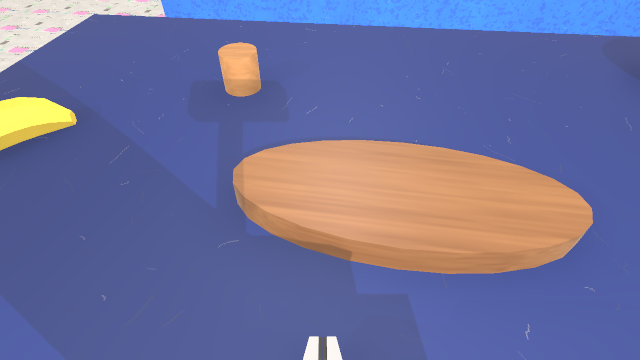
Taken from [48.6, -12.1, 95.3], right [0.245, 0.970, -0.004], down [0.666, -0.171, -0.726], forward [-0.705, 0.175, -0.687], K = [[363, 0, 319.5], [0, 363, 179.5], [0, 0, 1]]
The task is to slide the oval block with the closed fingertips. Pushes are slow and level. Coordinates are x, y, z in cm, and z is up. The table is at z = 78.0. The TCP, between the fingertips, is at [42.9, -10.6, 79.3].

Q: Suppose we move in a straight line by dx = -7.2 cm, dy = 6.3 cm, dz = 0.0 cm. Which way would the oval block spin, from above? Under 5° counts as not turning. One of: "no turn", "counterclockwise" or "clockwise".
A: no turn
